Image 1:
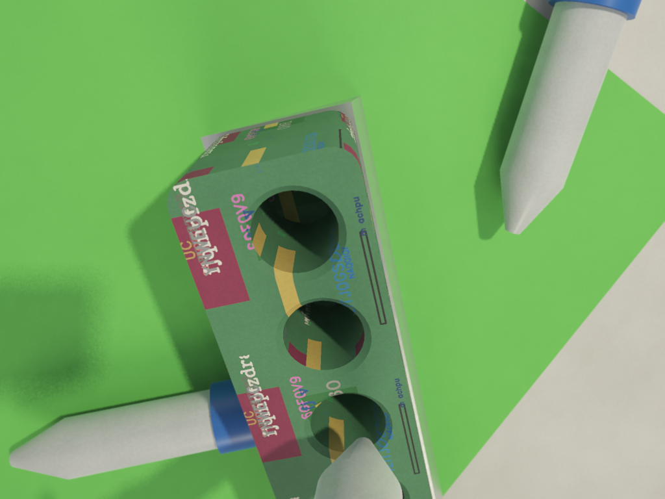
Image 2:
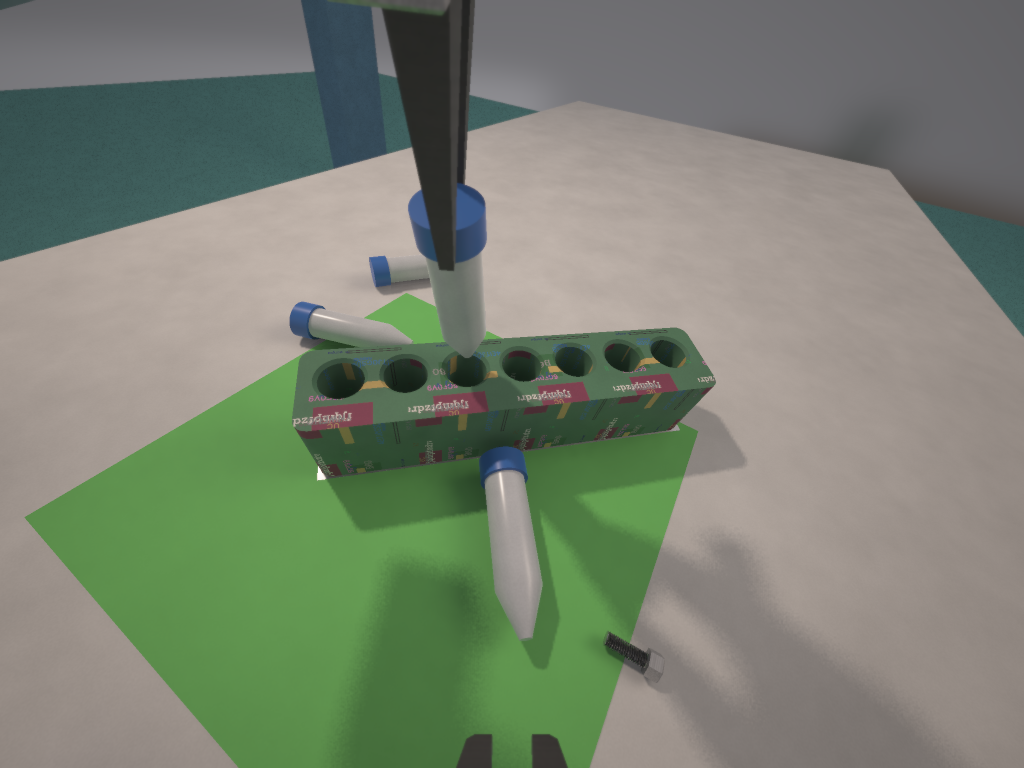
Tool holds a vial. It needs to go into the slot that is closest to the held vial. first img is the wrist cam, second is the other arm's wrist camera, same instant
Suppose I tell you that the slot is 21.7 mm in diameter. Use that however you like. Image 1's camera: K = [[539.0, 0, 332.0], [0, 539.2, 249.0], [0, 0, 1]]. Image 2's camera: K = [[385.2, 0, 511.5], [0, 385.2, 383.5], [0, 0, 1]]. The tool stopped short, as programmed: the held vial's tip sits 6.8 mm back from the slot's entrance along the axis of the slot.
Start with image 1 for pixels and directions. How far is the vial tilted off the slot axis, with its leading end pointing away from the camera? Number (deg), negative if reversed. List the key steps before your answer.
If it were straight, the vial would be seen about 44° from end-on
It's seen about 37° from end-on
Its rear end leans 44 - 37 = 7° closer to the camera, so its leading end points farther from the camera
=> 7
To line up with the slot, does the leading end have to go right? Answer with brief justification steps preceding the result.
Leading end at (363, 445), slot at (348, 428)
Gap along the axis ≈ 6.8 mm
Pushed straight in, it lands at (362, 427)
Its miss has a component of 13.8 px right
Scale that way ≈ 3.51 px/mm
Offset = 13.8 / 3.51 = 3.9 mm
=> No
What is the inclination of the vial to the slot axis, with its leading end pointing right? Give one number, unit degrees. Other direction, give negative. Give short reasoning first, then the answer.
Leading end at (363, 445)
10 mm back along its center line: (361, 470)
If it were straight, that would be at (365, 474)
The difference has a component of 4.0 px left
At about 3.9 px/mm, that's 4.0 / 3.9 = 1.0 mm
Its rear end leans asin(1.0 / 10) = 6° that way, so its leading end points right
=> 6
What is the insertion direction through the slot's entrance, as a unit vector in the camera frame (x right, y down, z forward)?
[0.00, -0.40, 0.92]
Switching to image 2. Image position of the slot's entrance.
(466, 368)
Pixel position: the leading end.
(467, 353)
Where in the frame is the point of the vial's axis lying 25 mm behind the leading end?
(462, 322)
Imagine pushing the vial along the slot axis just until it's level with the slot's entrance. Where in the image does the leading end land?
(466, 362)
